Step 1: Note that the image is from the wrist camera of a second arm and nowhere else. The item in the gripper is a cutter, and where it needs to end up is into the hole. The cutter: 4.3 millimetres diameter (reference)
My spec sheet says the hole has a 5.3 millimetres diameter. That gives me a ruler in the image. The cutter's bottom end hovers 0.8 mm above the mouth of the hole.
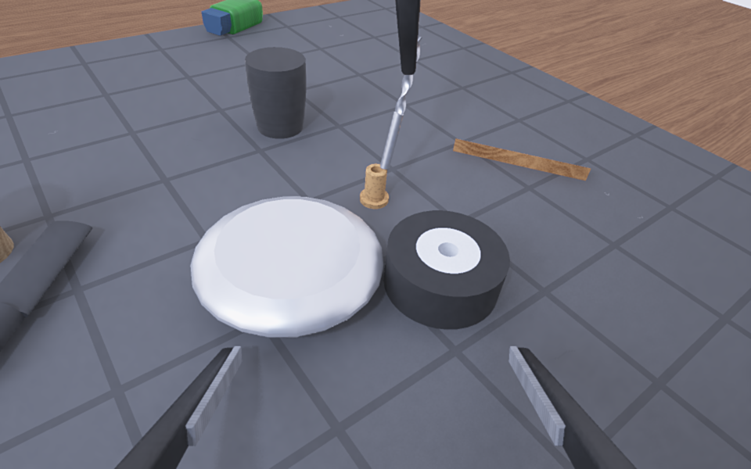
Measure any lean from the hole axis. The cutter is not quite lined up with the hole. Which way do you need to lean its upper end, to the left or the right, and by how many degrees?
To the left, 9.3°

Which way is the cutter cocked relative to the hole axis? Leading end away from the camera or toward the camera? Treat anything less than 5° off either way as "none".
Toward

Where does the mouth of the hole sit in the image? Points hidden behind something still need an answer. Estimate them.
[376, 169]

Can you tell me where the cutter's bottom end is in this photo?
[384, 168]

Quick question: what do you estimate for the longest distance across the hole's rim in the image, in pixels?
12

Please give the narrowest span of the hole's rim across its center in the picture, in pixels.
7

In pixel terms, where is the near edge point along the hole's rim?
[376, 172]

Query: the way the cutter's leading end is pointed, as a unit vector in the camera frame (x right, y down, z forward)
[-0.24, 0.89, 0.39]

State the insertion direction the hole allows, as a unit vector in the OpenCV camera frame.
[-0.07, 0.73, 0.68]

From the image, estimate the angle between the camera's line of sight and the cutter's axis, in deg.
74.8

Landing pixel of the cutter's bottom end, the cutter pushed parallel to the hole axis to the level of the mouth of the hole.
[384, 170]

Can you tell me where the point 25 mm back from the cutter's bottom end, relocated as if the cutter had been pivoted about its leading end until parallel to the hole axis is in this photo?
[389, 118]
